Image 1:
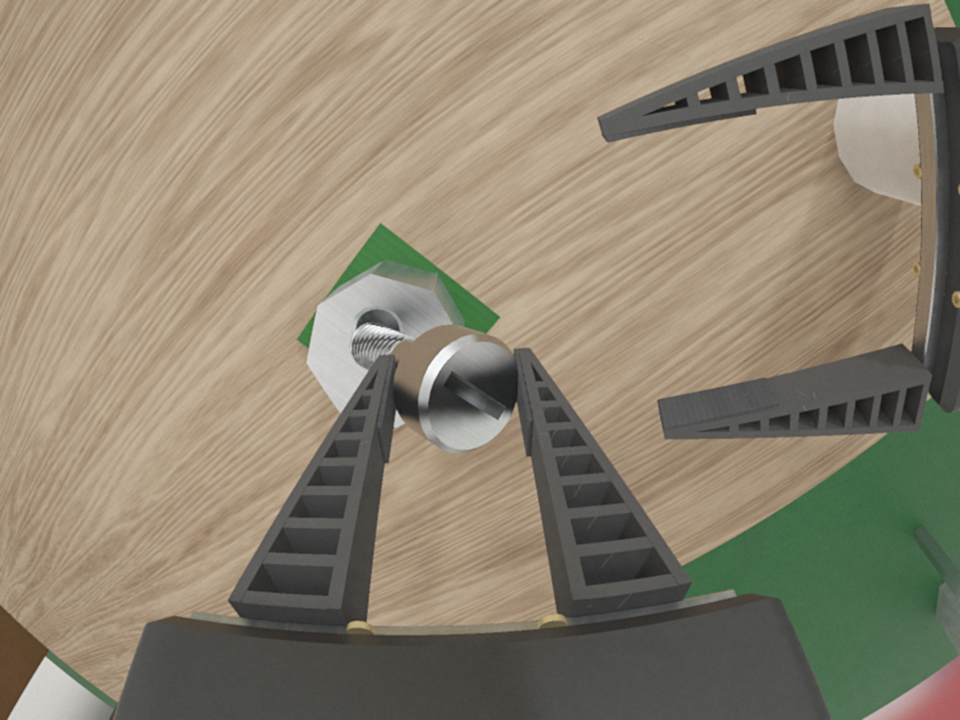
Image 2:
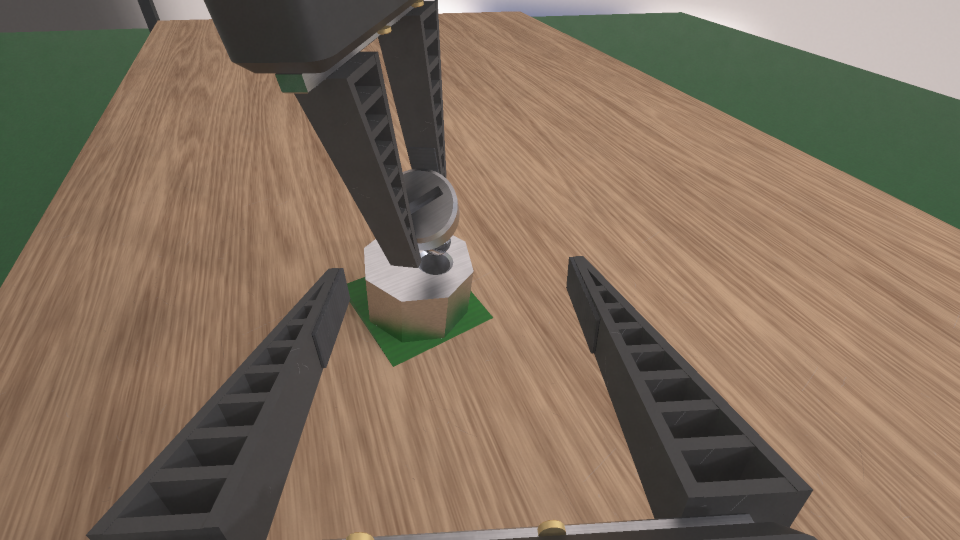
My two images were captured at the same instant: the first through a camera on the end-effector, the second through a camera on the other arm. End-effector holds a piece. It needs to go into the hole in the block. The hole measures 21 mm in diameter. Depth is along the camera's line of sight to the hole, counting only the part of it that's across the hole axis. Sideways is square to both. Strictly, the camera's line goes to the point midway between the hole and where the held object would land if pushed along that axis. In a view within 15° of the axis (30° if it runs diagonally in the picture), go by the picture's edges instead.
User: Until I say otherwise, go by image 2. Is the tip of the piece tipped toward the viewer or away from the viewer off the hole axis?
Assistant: Away
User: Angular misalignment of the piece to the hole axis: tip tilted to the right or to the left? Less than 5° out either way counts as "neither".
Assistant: Right
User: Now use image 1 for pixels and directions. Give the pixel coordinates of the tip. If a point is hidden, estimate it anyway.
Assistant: (369, 344)
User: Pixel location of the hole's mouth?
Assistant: (376, 332)
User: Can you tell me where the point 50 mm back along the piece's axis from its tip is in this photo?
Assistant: (430, 375)
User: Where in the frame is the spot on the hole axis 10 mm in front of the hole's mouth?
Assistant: (373, 338)
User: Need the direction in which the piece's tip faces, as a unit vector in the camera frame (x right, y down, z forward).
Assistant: [-0.60, -0.23, 0.77]
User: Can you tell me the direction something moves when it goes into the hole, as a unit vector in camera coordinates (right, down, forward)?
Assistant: [-0.04, -0.34, 0.94]
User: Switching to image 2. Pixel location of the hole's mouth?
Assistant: (434, 261)
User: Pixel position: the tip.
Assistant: (436, 241)
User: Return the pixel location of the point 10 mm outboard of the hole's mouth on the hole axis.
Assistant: (435, 251)
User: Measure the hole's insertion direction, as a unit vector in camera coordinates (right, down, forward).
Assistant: [-0.12, 0.69, 0.71]
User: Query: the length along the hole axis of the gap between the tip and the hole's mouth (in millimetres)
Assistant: 18.4 mm
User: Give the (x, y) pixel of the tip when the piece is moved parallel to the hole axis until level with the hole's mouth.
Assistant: (435, 261)
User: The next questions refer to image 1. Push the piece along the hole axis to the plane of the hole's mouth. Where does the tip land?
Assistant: (376, 332)
